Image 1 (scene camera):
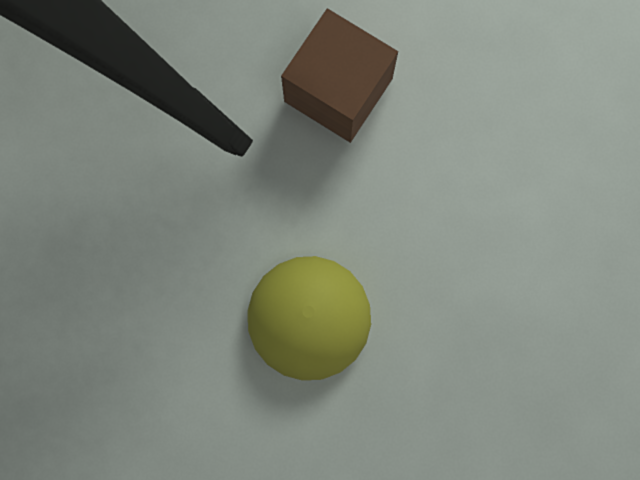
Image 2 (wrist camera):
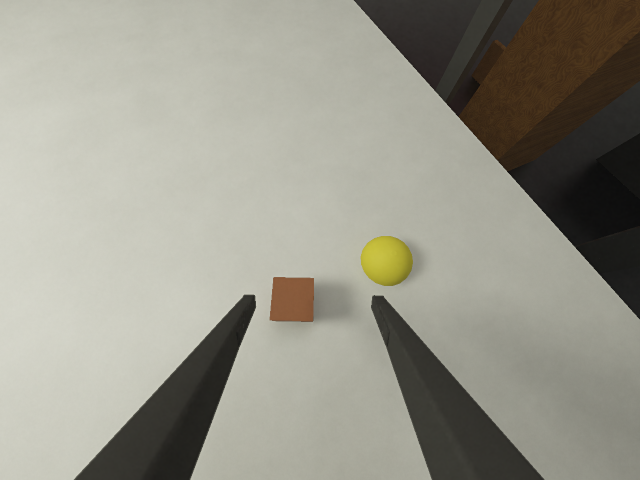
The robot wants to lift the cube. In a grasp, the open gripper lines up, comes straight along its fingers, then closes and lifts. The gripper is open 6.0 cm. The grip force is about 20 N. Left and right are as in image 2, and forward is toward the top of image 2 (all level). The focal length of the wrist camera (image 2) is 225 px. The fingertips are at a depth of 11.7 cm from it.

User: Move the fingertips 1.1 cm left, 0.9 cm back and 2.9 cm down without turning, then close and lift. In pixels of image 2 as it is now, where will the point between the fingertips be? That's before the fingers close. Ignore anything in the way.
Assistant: (296, 321)

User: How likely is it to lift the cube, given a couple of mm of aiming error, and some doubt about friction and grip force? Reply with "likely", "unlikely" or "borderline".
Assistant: unlikely
